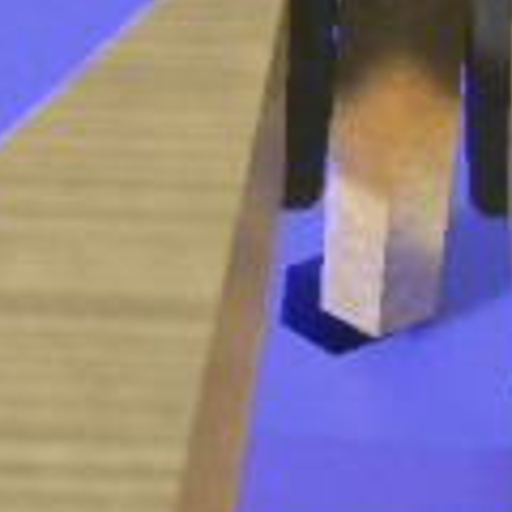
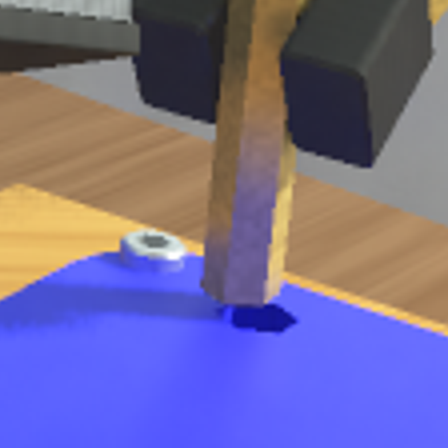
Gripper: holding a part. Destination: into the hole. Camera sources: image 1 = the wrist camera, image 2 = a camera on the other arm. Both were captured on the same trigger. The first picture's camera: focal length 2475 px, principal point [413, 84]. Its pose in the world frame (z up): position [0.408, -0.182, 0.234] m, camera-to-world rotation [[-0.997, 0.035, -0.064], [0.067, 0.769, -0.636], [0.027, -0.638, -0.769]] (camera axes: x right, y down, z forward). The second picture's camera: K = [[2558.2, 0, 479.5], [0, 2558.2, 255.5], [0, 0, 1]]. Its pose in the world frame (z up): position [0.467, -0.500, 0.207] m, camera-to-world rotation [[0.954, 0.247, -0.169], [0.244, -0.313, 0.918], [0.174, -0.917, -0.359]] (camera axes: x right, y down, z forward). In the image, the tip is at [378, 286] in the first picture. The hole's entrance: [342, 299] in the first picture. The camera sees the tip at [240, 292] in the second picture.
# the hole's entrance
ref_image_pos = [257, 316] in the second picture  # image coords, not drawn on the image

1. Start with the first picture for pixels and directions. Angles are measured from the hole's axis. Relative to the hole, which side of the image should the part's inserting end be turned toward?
Right
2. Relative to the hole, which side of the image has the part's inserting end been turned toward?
Left
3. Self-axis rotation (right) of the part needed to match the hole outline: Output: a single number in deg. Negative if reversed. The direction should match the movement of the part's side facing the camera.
-3
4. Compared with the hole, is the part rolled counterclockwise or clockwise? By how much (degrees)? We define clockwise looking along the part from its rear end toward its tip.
counterclockwise, 3°
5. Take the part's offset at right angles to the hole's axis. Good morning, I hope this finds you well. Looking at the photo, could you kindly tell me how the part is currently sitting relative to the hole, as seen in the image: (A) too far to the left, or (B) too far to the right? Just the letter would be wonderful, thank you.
B
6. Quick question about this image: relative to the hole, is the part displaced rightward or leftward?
It's displaced rightward.
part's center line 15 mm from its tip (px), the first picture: [391, 132]
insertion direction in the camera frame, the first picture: [-0.03, 0.64, 0.77]
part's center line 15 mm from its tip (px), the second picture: [255, 153]
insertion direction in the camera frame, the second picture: [-0.17, 0.92, 0.36]
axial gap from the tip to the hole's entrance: 2 mm
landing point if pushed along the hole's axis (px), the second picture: [237, 309]
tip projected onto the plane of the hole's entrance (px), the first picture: [378, 303]
